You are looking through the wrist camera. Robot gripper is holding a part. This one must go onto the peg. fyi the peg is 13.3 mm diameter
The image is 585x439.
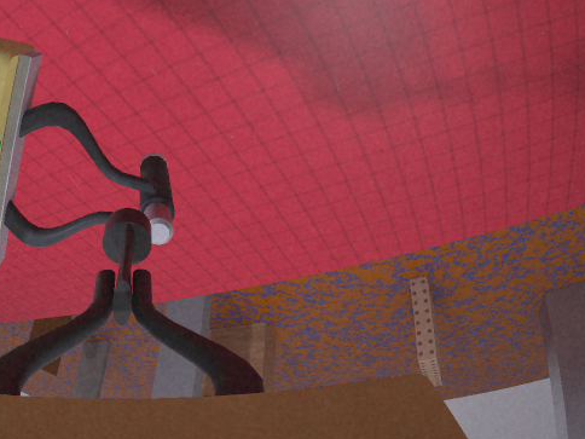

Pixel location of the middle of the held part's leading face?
[128, 228]
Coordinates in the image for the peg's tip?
[158, 233]
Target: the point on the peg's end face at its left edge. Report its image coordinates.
[148, 233]
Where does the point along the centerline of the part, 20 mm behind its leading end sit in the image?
[126, 254]
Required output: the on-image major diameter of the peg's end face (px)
21
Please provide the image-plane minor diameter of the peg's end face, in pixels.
19
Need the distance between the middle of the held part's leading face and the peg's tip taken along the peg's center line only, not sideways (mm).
22.1
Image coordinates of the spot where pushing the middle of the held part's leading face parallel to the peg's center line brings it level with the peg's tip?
[129, 206]
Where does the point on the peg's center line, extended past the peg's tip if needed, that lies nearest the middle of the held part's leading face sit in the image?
[160, 258]
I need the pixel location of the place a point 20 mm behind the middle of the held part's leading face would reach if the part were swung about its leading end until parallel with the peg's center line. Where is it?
[126, 254]
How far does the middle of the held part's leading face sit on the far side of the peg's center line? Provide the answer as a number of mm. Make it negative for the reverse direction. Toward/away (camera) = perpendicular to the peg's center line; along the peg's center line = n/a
-13.2
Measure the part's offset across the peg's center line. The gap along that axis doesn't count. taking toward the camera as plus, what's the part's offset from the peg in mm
+13.2 mm
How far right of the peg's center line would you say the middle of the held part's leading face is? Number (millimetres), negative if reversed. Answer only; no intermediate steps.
-12.5
